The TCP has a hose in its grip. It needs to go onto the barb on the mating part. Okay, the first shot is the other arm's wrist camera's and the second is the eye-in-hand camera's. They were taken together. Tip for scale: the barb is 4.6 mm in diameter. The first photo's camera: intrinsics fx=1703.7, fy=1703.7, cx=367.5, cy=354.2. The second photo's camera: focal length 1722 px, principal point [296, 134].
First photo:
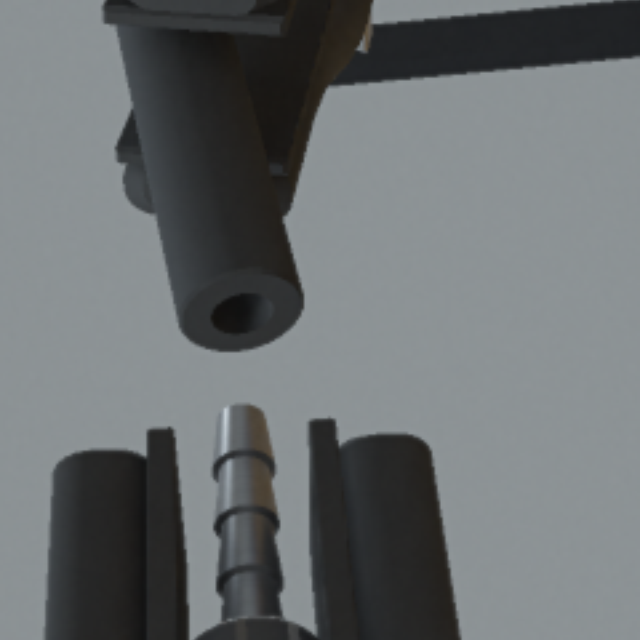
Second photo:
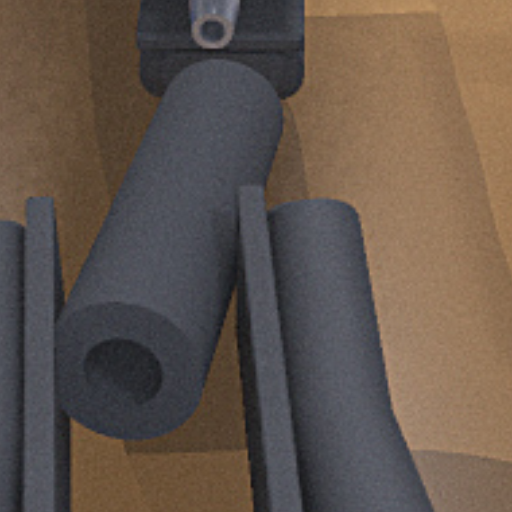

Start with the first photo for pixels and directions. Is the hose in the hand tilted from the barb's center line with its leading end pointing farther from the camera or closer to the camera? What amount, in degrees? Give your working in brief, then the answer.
Leading end at [242, 314]
30 mm back along its center line: [180, 59]
If it were straight, that would be at [229, 88]
The difference has a component of 34.7 px closer to the camera
At about 9.07 px/mm, that's 34.7 / 9.07 = 3.8 mm
Its rear end leans asin(3.8 / 30) = 7° that way, so its leading end points farther from the camera
So: Farther, 7 deg
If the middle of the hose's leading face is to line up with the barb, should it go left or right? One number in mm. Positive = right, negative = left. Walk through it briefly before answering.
Leading end at [242, 314], barb at [241, 420]
Gap along the axis ≈ 12.7 mm
Pushed straight on, it lands at [249, 432]
Its miss has a component of 6.9 px right
Scale that way ≈ 13.57 px/mm
Offset = 6.9 / 13.57 = 0.5 mm
So: -0.5
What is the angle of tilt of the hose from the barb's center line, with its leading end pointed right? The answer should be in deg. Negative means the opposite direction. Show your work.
Leading end at [242, 314]
30 mm back along its center line: [180, 59]
If it were straight, that would be at [229, 88]
The difference has a component of 46.3 px left
At about 11.06 px/mm, that's 46.3 / 11.06 = 4.2 mm
Its rear end leans asin(4.2 / 30) = 8° that way, so its leading end points right
So: 8
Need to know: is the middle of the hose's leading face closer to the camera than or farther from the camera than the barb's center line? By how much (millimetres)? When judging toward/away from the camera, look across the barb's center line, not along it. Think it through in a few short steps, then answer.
The first photo: leading end at [242, 314], barb at [241, 420]
The second photo: leading end at [222, 115], barb at [212, 31]
Let g be the gap along the axis, d the offset away from the first photo's camera, and s the offset to the right in the first photo
s ≈ 0.5 mm
In the first photo it looks 8.4 mm out along the axis: 0.74 g - 0.68 d = 8.4
In the second photo it looks 1.4 mm across the axis (right is positive): 1.0 d + 0.08 s = 1.4
Solving: g = 12.6 mm, d = 1.4 mm
So: Farther, 1.4 mm
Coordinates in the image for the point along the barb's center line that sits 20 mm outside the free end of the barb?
[231, 241]
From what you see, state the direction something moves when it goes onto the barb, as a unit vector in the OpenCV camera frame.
[0.09, 0.71, -0.70]
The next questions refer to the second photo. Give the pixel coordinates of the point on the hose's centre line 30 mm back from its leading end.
[149, 304]
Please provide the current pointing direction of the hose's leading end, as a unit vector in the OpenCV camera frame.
[0.12, -0.43, 0.89]
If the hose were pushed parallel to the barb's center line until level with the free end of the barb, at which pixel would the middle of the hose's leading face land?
[227, 36]
